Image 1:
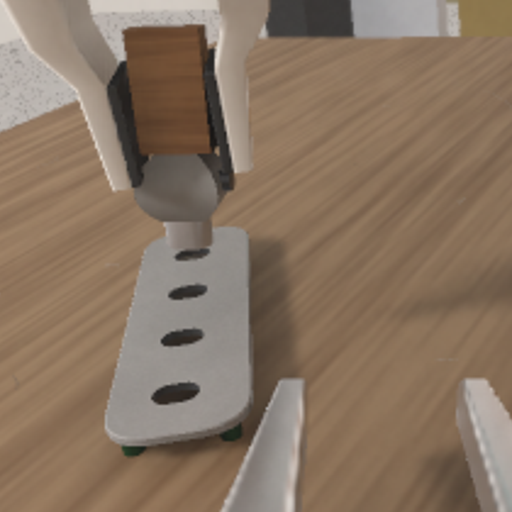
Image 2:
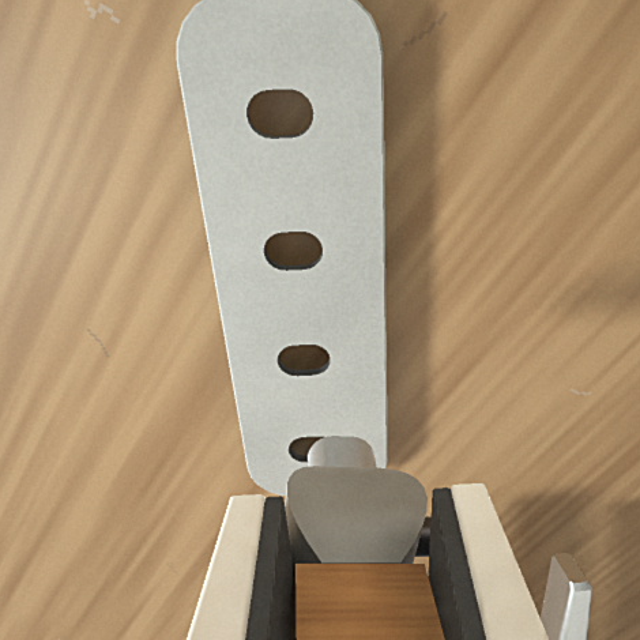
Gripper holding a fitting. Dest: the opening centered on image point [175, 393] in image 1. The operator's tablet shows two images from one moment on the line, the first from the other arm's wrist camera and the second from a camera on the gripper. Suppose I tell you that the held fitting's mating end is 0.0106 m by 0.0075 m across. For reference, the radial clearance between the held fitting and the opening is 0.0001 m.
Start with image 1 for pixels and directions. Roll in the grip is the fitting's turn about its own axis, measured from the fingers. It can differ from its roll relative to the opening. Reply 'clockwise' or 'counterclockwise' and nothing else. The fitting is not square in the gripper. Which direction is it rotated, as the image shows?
clockwise

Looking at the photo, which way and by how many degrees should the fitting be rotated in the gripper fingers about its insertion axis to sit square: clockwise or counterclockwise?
counterclockwise, 11°

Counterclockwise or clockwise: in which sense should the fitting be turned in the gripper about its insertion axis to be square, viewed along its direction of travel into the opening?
Counterclockwise

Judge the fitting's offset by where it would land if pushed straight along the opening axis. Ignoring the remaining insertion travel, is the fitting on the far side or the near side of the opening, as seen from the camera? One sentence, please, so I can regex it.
It is on the far side.

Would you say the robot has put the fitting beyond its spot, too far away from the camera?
Yes

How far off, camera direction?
22 mm too far from the camera.

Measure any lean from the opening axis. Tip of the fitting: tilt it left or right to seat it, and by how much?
Right by 6°

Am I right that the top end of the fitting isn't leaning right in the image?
No

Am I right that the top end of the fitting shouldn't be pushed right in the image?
Yes

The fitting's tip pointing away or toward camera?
toward

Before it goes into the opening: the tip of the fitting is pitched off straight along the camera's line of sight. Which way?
Toward the lens

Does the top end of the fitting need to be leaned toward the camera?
Yes

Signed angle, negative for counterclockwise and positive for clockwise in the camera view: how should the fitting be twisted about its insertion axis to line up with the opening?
-11°

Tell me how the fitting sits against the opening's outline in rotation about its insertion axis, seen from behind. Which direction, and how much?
Clockwise, 11 degrees

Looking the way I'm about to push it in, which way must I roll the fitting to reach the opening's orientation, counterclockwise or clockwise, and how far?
Counterclockwise, 11°.

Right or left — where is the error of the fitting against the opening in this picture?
Right

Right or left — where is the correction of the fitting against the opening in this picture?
Left
